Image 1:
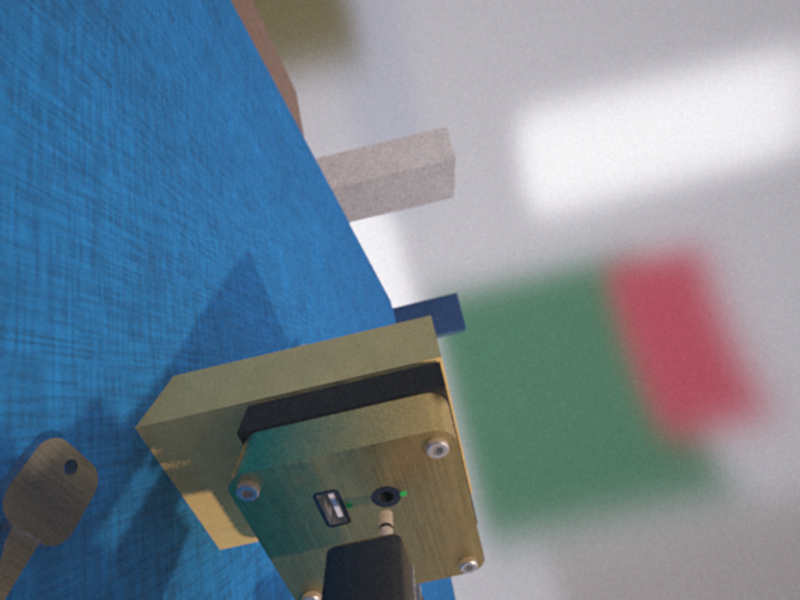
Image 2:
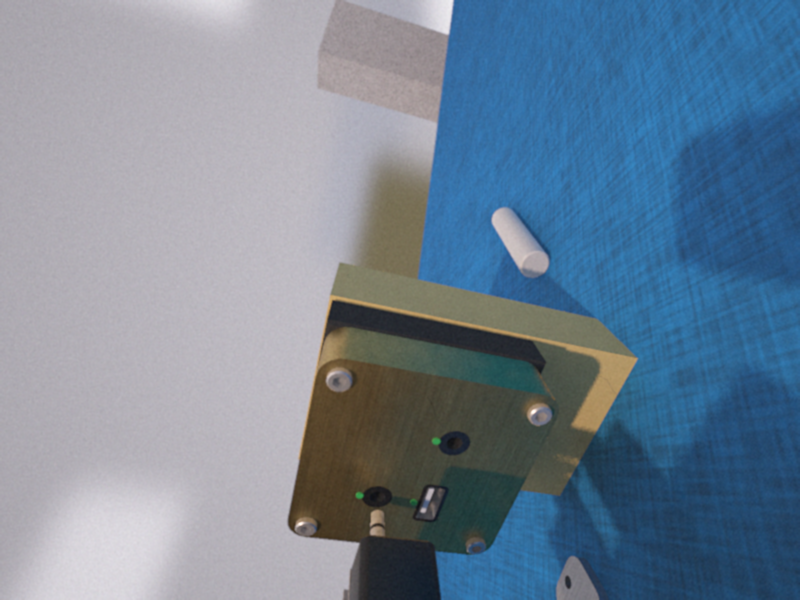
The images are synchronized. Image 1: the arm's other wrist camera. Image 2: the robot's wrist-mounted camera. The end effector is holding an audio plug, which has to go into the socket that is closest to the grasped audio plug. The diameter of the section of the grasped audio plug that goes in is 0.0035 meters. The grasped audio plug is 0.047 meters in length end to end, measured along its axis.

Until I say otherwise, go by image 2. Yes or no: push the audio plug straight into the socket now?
Yes. It's lined up and straight, so guide it straight in.
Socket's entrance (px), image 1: (386, 496)
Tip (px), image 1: (385, 512)
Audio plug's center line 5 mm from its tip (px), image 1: (386, 529)
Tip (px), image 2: (377, 512)
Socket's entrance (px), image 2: (377, 496)
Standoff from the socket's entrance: 4.9 mm
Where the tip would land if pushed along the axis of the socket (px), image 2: (377, 497)
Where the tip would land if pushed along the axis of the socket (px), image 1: (385, 496)
